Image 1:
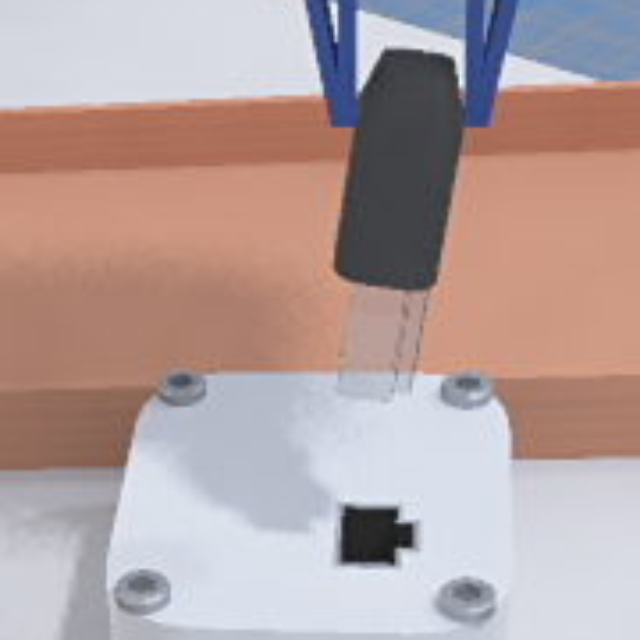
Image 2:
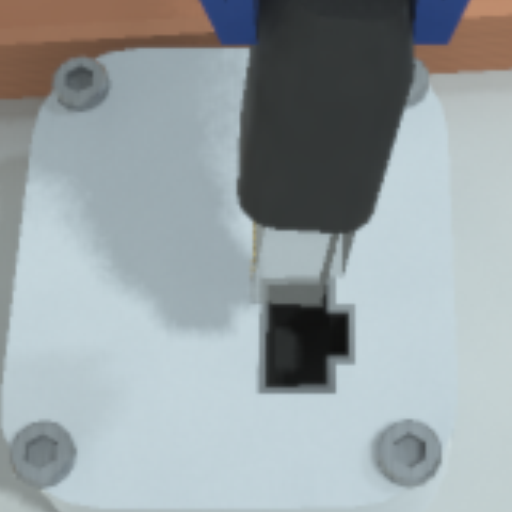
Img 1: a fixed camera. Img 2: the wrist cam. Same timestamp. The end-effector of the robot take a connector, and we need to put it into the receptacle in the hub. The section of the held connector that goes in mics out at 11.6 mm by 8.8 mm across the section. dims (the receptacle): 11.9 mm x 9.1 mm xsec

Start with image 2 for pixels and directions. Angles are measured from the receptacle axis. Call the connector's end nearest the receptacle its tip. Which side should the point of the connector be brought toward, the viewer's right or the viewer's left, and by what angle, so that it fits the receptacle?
The viewer's right, 11°

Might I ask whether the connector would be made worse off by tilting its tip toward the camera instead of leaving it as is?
Yes
